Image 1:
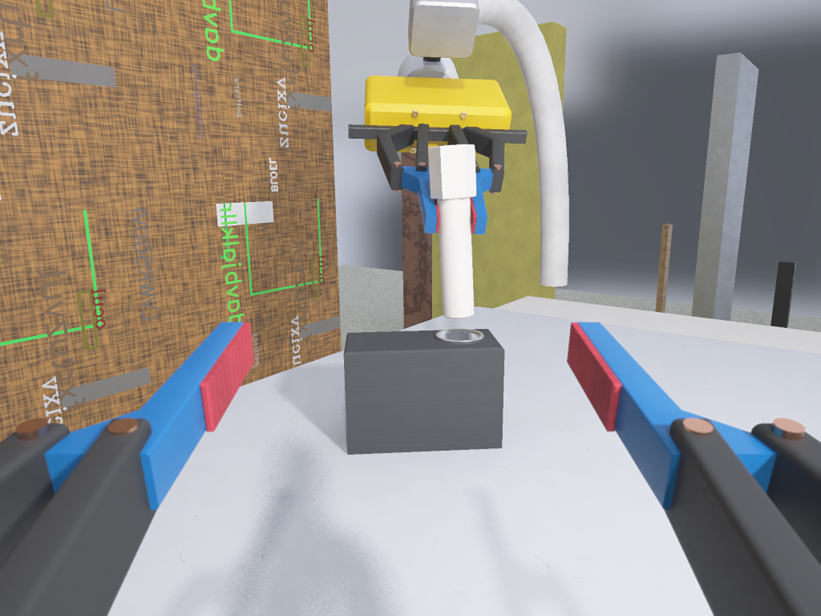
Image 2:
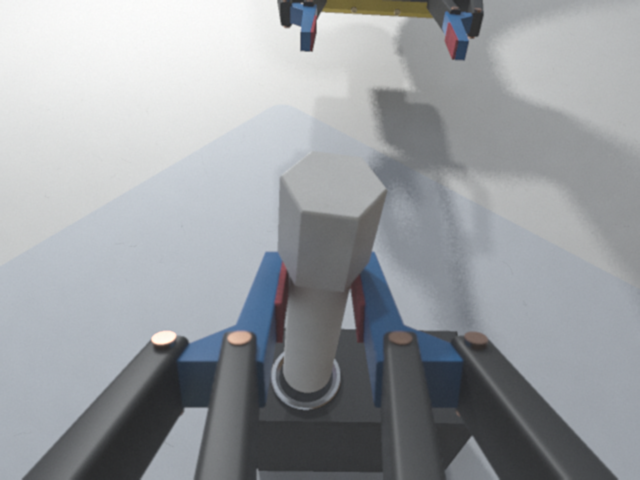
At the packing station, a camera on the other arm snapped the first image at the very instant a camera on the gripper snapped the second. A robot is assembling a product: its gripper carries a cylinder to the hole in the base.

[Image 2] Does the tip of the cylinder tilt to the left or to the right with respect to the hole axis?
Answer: left
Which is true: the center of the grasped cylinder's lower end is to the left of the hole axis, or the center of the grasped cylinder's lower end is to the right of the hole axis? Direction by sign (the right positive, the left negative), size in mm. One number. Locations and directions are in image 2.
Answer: 0.3
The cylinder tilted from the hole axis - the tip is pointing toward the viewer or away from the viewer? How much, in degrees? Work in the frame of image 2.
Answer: 0°
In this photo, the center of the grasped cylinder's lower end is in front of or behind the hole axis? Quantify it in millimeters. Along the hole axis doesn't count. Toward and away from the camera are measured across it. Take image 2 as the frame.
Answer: 3.5 mm in front
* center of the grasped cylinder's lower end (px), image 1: (458, 315)
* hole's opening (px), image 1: (459, 334)
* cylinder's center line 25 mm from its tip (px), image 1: (456, 273)
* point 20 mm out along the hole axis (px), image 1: (460, 301)
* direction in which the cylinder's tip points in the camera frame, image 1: [0.06, 0.97, 0.23]
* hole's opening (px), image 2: (306, 374)
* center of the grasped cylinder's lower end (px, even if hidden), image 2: (307, 370)
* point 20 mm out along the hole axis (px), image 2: (306, 350)
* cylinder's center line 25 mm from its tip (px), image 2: (311, 337)
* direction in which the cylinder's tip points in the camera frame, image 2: [-0.08, 0.66, 0.74]
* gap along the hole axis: 10.7 mm
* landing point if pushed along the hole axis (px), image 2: (306, 382)
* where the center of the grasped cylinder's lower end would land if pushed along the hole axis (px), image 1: (458, 332)
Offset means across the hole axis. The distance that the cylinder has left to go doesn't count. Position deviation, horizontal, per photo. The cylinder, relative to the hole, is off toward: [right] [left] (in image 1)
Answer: Left
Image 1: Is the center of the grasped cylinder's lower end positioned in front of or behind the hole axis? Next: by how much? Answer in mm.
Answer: 3.5 mm behind
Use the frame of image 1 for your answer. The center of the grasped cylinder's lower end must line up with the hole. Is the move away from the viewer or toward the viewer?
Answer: toward
